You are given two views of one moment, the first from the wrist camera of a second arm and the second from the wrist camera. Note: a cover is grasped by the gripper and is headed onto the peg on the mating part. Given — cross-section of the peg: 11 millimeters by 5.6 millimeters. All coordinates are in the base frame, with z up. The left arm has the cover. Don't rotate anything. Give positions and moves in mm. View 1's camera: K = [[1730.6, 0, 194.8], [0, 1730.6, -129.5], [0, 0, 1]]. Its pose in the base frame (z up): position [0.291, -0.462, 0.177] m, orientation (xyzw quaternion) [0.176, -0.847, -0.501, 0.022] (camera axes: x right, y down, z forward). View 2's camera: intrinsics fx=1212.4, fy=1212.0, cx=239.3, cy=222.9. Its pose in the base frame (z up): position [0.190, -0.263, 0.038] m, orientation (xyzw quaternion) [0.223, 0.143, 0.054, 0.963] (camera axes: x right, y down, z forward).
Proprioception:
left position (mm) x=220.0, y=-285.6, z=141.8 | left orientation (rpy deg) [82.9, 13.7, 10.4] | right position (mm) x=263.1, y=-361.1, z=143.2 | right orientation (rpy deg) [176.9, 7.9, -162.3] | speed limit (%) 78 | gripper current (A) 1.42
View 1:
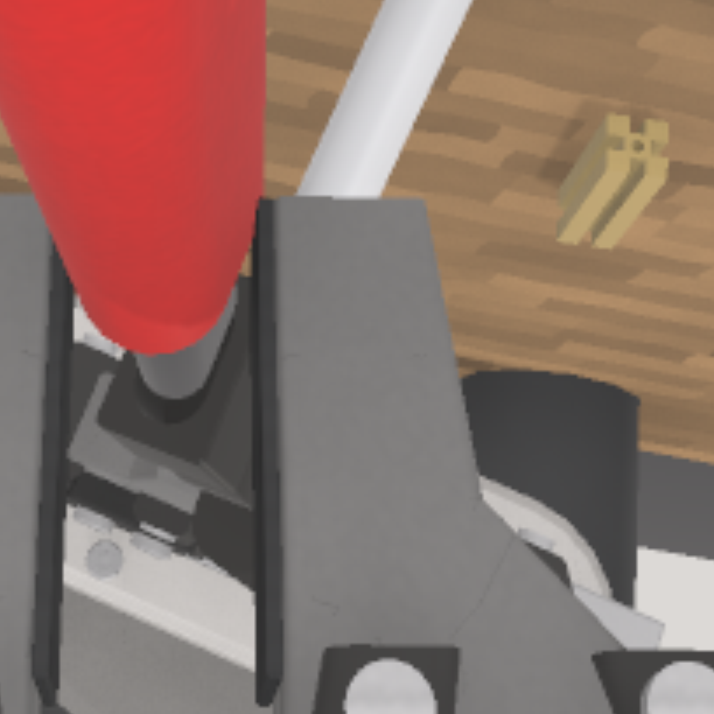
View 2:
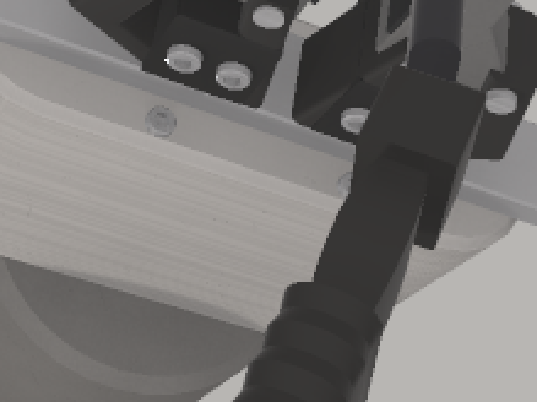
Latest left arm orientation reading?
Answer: [82.9, 13.7, 10.4]
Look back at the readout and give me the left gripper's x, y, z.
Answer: x=220.0, y=-285.6, z=141.8
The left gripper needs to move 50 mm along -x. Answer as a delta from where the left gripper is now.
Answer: x=-50.0, y=0.0, z=0.0
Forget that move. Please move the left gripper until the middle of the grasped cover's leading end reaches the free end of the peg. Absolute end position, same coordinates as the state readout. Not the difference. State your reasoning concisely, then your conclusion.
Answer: Now at x=220.0, y=-285.6, z=141.8
Move by x=1.9, y=-6.5, z=-0.1
x: 220.0 + 1.9 = 221.9
y: -285.6 - 6.5 = -292.1
z: 141.8 - 0.1 = 141.7
Answer: x=221.9, y=-292.1, z=141.7
